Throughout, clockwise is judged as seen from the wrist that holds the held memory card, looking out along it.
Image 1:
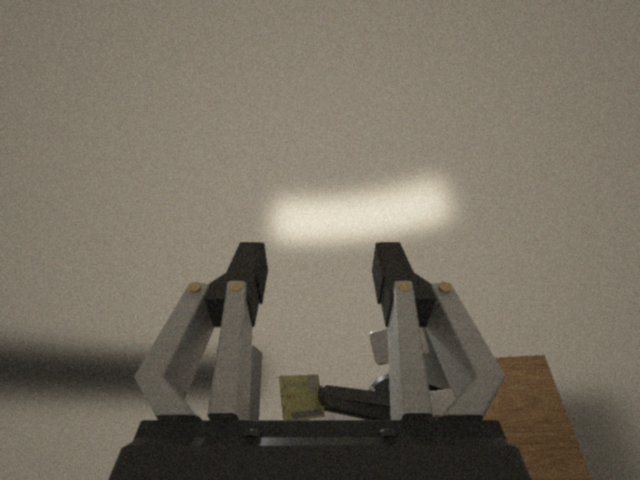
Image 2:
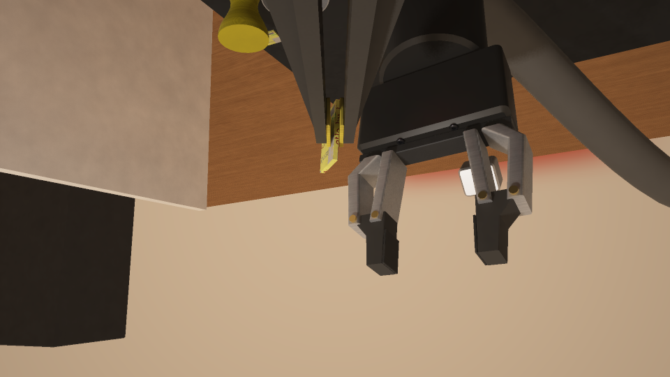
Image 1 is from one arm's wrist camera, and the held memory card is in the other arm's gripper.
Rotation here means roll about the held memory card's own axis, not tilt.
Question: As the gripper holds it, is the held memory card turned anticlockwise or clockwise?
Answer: Clockwise
